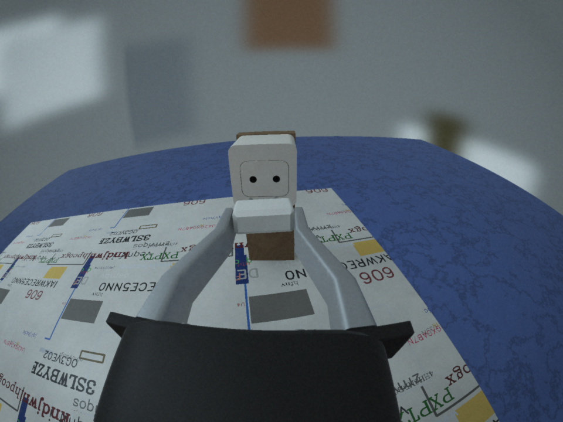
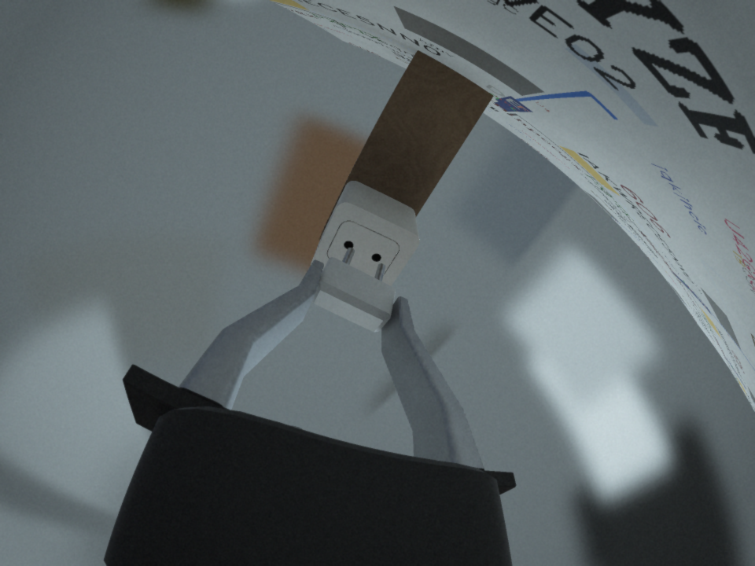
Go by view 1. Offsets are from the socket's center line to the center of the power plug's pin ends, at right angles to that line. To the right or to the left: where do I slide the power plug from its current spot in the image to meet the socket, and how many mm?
To the left, 1.8 mm
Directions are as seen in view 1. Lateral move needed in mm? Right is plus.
-1.8 mm
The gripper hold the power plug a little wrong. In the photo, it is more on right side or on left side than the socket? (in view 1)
Right side
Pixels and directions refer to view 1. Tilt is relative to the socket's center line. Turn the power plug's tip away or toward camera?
toward
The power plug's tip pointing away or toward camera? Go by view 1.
away
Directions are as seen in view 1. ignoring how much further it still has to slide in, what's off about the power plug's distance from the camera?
it's too far
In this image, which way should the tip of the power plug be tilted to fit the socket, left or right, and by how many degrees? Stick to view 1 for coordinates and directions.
Right, 4 degrees
